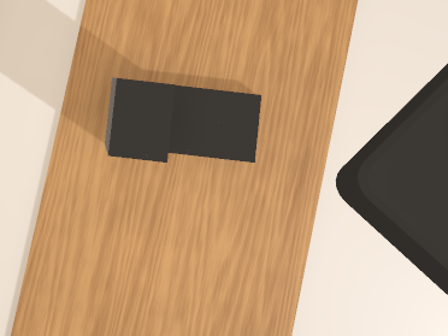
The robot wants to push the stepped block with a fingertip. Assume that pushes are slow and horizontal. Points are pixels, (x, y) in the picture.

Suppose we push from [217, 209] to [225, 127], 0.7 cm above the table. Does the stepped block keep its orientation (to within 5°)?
No.
